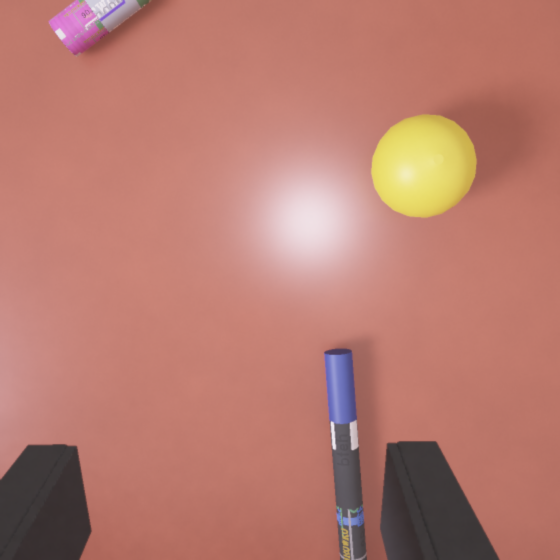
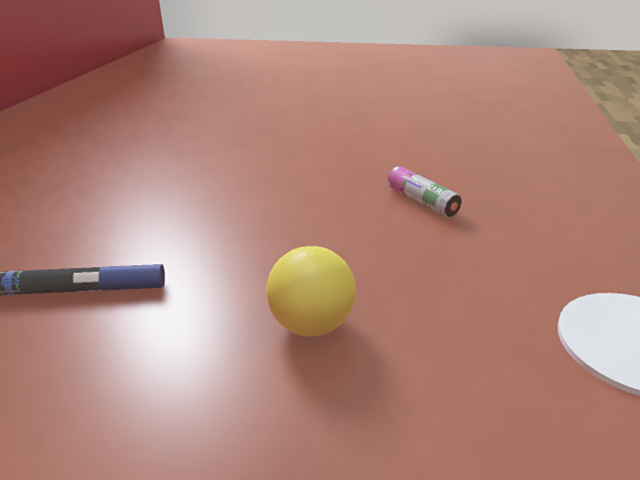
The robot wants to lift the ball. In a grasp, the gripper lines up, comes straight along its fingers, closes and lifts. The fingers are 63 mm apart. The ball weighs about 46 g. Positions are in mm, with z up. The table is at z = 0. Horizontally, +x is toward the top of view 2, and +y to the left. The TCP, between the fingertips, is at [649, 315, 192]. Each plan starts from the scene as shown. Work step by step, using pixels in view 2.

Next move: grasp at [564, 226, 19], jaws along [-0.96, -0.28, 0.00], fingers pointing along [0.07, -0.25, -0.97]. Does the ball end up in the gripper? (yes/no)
Open fingertips: [300, 270] and [328, 332]
Their height above the table: 19 mm
Way in: clear.
The fingers overlap it by 34 mm from their tips.
Width at the pads: 52 mm
Once gripped, the pads press on it head-on.
Weight: about 46 g
Center of mass: [311, 290]
The pads can hold that.
Answer: yes

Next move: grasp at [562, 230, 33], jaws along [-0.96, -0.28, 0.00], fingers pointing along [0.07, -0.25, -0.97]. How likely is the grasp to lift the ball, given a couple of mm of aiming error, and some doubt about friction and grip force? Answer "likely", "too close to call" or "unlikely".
Open fingertips: [293, 253] and [322, 314]
Their height above the table: 33 mm
Way in: clear.
The fingers overlap it by 19 mm from their tips.
Width at the pads: 49 mm
Once gripped, the pads press on it about 10° from head-on.
Weight: about 46 g
Center of mass: [311, 290]
The pads can hold that.
Answer: likely

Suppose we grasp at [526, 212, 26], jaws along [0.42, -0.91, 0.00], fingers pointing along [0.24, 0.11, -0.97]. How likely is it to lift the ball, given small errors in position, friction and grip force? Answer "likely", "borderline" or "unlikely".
Open fingertips: [284, 348] and [390, 314]
Their height above the table: 26 mm
Way in: clear.
Between the pads: nothing. They close 1 mm to the side of it.
Answer: unlikely

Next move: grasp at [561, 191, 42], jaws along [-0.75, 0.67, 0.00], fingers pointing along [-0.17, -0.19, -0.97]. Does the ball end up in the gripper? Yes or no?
Open fingertips: [338, 293] and [404, 246]
Their height above the table: 42 mm
Way in: a finger hits the ball at [320, 277].
Answer: No

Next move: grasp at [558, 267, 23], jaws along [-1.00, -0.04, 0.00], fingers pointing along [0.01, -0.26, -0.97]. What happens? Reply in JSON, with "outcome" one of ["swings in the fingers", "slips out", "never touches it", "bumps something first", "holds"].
Open fingertips: [247, 268] and [238, 334]
Their height above the table: 23 mm
Way in: clear.
Between the pads: nothing. They close 3 mm to the side of it.
Answer: {"outcome": "never touches it"}
